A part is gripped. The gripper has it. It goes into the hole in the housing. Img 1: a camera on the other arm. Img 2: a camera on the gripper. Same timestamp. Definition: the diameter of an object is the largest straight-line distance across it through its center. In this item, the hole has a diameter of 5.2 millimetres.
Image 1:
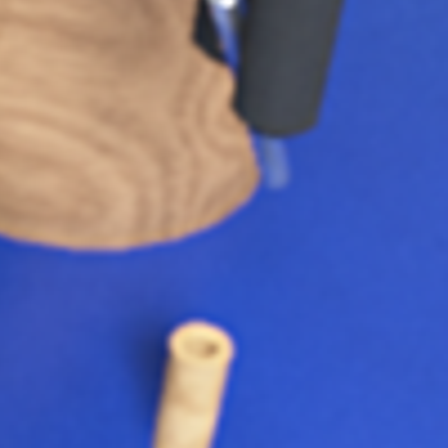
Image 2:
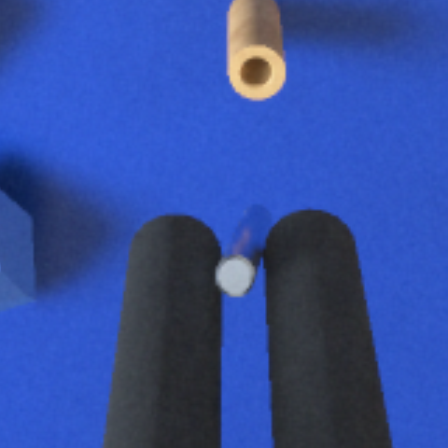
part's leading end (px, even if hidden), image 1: (275, 178)
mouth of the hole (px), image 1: (201, 345)
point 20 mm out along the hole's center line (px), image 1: (220, 252)
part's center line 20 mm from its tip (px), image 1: (250, 85)
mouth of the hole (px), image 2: (257, 72)
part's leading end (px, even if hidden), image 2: (257, 220)
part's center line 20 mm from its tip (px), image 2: (246, 246)
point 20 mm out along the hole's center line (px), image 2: (260, 129)
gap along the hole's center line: 34.8 mm
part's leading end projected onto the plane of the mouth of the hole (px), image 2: (252, 106)
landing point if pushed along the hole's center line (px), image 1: (238, 346)
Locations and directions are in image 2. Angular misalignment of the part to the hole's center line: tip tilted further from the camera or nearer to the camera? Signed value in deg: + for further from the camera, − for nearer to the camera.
23
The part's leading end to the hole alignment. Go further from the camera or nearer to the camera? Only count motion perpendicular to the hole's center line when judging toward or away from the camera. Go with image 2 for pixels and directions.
nearer
